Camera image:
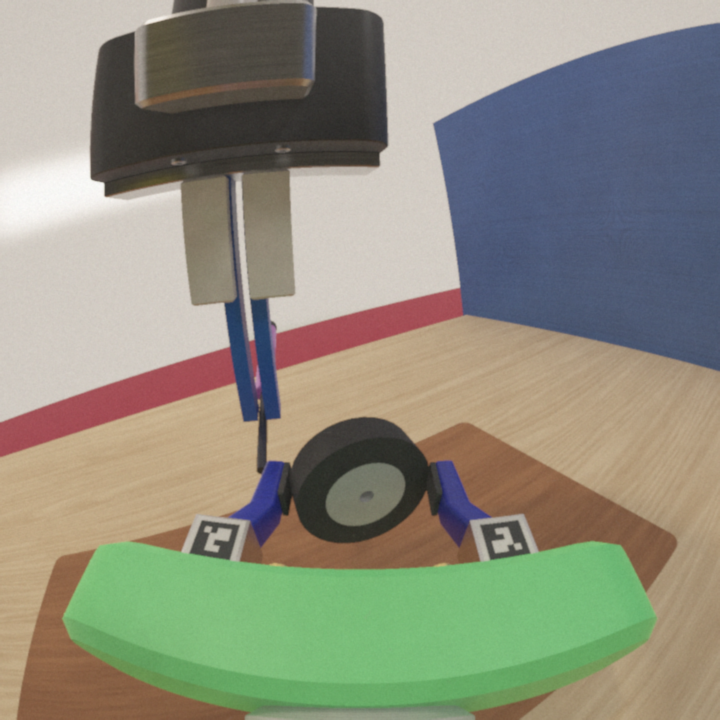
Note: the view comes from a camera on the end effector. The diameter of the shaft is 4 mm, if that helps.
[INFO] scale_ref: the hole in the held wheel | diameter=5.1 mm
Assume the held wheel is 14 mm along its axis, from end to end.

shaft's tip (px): [261, 470]
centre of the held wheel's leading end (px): [353, 472]
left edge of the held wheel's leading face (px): [289, 485]
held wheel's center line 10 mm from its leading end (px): [362, 489]
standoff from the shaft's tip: 5.2 mm
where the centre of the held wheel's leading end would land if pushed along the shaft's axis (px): [350, 462]

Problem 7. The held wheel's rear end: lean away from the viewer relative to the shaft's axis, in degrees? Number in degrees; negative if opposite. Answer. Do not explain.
-8.0

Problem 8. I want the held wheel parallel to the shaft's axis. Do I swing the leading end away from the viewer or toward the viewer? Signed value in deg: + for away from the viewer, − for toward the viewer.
-8.0

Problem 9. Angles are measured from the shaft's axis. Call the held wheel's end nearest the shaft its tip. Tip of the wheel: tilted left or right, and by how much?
Left by 8.0°

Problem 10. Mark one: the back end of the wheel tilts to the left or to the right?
right
